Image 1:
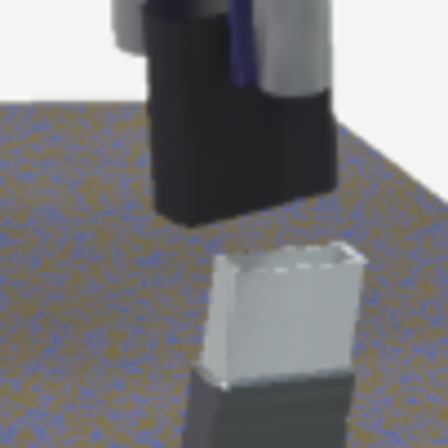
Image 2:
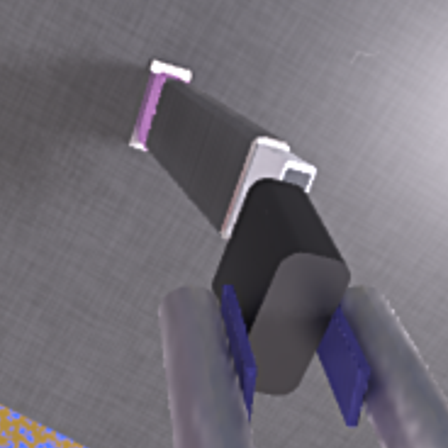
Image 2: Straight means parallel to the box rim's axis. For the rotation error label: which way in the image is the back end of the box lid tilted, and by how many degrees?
Left, 8°
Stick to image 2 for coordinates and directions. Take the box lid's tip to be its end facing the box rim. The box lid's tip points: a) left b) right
b
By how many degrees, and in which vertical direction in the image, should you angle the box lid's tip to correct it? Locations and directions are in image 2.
7° down
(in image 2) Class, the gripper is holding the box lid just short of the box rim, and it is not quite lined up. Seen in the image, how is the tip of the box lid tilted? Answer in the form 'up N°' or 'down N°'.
up 7°
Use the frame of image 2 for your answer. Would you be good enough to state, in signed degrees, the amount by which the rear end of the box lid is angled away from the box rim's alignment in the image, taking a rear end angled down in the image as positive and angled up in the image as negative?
+7°
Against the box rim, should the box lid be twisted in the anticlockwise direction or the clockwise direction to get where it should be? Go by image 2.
clockwise
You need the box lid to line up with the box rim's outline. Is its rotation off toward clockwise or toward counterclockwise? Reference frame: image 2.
It's off toward counterclockwise.
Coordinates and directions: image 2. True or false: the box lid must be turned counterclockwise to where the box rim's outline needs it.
False
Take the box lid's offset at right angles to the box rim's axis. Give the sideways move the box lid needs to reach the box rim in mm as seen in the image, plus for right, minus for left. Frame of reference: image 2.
+7 mm
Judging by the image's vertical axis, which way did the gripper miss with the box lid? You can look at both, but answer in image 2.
Down
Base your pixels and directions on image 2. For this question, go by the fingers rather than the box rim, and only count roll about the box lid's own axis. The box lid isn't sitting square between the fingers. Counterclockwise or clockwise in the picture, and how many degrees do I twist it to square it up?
Counterclockwise, 15°
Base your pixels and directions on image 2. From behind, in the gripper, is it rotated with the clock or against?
with
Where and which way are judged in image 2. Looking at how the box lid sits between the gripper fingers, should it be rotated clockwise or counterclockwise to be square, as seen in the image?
Counterclockwise
